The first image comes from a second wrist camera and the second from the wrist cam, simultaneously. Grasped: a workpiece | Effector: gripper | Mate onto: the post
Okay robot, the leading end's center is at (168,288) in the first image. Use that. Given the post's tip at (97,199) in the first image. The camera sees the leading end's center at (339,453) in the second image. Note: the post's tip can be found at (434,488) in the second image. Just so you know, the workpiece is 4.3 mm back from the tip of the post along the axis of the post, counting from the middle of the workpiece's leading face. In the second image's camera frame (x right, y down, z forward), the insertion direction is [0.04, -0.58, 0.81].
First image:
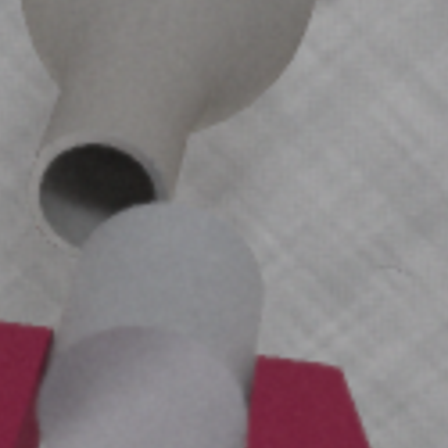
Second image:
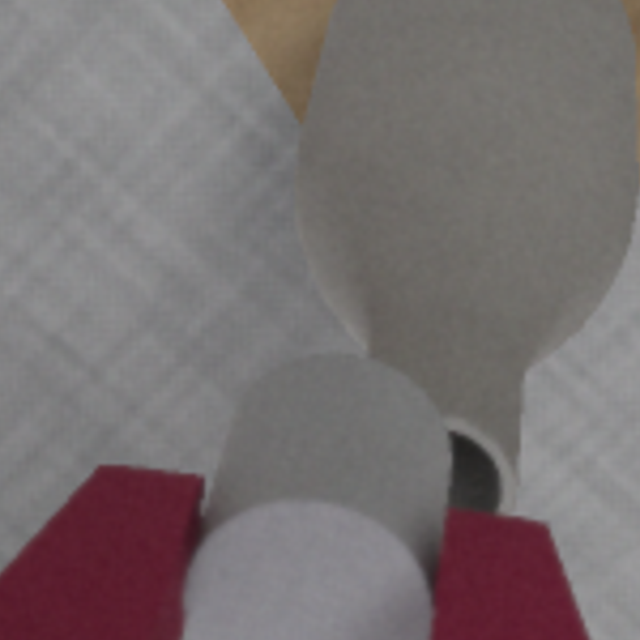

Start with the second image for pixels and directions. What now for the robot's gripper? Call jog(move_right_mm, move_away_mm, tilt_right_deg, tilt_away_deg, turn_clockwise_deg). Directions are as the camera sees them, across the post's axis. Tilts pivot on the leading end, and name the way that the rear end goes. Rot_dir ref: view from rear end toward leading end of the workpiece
jog(6.0, 3.9, 1, 0, 0)
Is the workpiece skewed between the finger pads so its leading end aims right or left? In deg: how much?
0 degrees
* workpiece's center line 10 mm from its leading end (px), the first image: (154,358)
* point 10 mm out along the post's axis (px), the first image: (77,262)
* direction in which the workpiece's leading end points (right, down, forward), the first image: [0.05, -0.58, 0.81]
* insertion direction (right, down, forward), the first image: [0.07, -0.57, 0.82]
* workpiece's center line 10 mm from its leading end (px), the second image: (322,537)
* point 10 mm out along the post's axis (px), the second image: (425,572)
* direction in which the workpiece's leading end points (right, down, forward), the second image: [0.05, -0.58, 0.81]
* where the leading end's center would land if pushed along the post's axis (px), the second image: (345,419)
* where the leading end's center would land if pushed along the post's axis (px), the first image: (175,260)
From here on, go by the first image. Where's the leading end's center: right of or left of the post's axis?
right
